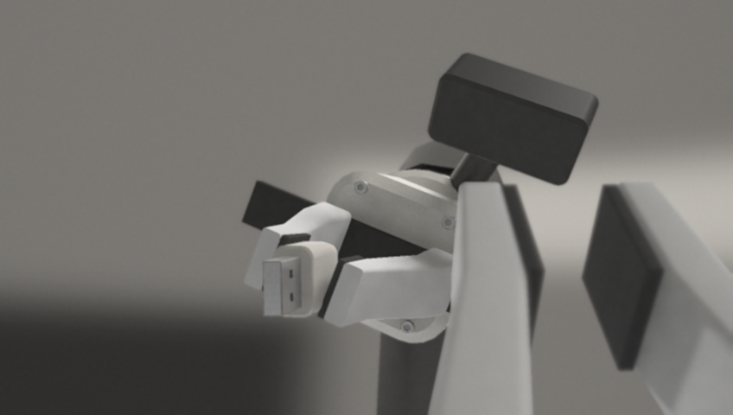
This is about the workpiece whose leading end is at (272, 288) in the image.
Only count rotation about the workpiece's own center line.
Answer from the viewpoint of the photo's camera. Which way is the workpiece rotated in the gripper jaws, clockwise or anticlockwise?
anticlockwise
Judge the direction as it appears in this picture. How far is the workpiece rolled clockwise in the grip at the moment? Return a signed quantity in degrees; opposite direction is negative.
-22
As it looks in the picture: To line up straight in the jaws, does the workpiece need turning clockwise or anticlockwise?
clockwise
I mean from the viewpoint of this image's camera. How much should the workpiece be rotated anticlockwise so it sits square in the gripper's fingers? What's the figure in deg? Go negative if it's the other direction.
-22
